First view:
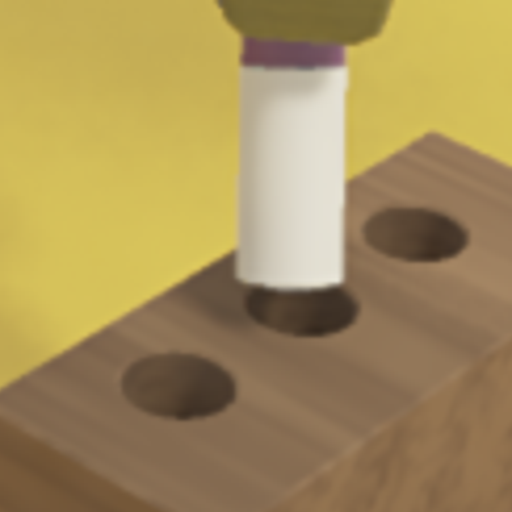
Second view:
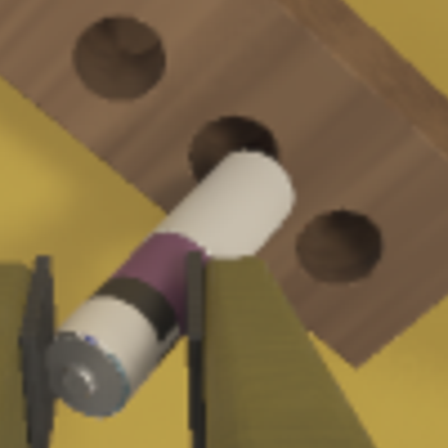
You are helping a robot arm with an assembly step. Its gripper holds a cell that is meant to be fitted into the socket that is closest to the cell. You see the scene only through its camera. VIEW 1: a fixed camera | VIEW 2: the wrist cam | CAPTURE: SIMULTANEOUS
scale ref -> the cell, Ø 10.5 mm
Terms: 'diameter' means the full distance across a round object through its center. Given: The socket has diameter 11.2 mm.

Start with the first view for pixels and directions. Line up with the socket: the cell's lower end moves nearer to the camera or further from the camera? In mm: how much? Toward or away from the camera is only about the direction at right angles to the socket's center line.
3 mm further

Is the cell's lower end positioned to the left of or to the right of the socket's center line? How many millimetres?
2 mm left

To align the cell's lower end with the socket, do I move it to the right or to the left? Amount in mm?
2 mm right

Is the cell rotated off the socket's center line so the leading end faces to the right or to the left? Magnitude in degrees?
5° right

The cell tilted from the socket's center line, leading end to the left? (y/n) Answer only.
no

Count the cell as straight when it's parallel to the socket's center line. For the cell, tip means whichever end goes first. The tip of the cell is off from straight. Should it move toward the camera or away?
away

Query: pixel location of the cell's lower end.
(288, 281)

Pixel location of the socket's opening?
(302, 303)

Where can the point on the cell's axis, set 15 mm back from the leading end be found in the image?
(291, 132)

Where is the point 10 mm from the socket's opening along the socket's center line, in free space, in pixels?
(310, 220)

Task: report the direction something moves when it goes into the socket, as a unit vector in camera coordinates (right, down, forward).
[-0.08, 0.89, 0.44]

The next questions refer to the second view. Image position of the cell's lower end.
(254, 188)

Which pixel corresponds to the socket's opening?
(233, 158)

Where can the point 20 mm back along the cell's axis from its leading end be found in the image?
(184, 265)

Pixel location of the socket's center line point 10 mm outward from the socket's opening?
(234, 196)

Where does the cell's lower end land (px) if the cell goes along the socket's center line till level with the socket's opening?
(253, 172)

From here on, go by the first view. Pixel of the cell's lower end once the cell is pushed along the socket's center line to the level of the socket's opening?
(285, 317)
